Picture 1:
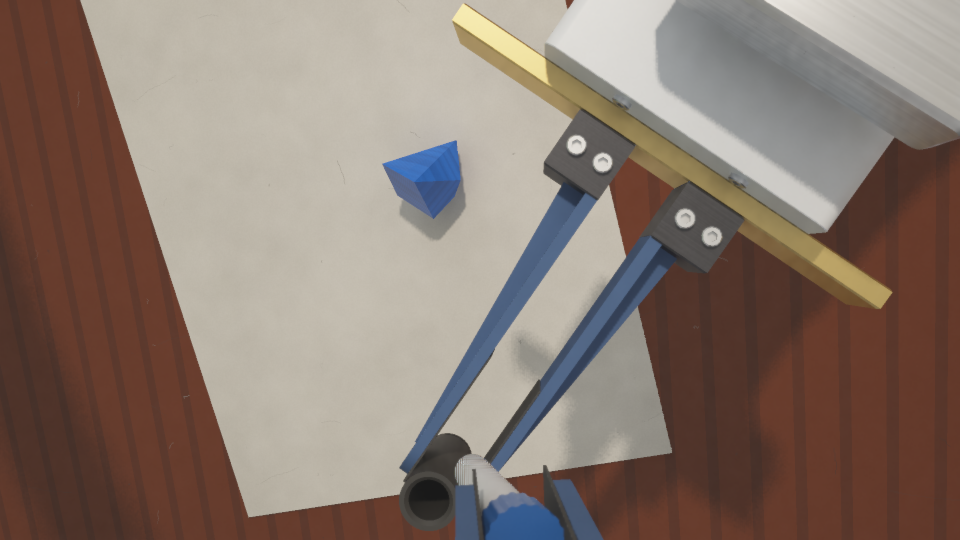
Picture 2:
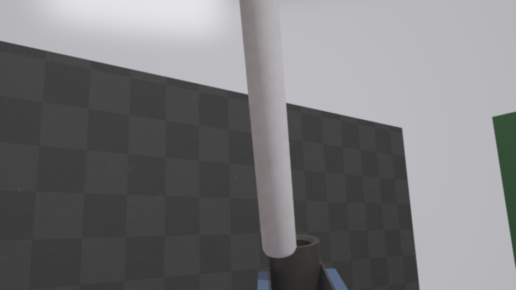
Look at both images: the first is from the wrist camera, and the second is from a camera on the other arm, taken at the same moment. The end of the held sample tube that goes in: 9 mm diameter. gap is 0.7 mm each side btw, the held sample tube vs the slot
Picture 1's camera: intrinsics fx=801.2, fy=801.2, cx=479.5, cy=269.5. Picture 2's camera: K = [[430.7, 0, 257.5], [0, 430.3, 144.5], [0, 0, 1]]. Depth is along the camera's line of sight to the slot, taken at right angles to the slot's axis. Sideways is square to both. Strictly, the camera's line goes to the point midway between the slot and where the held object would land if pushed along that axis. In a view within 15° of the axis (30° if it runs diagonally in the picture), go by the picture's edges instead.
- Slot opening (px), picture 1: (428, 501)
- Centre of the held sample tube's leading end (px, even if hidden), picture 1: (472, 471)
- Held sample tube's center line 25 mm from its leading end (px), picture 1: (480, 484)
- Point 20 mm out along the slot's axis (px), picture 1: (417, 527)
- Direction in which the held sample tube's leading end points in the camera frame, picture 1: [-0.09, 0.14, 0.99]
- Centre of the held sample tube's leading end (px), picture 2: (279, 250)
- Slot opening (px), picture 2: (293, 240)
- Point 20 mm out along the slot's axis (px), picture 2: (290, 173)
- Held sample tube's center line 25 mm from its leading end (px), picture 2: (272, 160)
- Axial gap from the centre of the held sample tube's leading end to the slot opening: 1.0 mm
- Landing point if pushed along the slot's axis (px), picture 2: (279, 254)
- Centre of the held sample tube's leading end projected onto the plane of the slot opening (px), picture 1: (472, 470)
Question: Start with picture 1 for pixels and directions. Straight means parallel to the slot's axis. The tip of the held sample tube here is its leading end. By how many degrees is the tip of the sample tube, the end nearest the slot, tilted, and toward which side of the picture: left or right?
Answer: 5.1° to the left
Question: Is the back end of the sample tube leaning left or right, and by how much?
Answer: Right, 5.1°
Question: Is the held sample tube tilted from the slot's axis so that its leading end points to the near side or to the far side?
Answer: Far side
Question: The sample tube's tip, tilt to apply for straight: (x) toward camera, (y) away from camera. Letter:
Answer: x
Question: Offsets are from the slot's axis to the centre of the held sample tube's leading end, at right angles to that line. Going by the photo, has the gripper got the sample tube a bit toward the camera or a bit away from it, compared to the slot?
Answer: A bit toward the camera, 11.3 mm.
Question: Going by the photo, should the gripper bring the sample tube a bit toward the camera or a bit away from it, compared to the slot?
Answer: A bit away from the camera, 11.3 mm.
